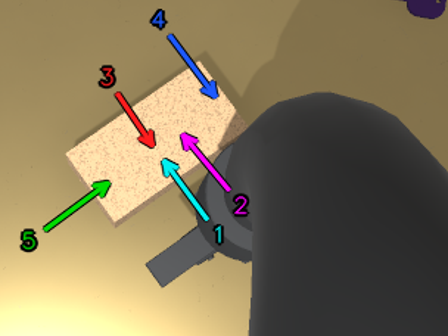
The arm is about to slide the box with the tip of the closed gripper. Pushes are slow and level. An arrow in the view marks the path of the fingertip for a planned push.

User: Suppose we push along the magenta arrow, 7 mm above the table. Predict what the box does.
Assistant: It slides, and turns counterclockwise by about 15° (seen from above).
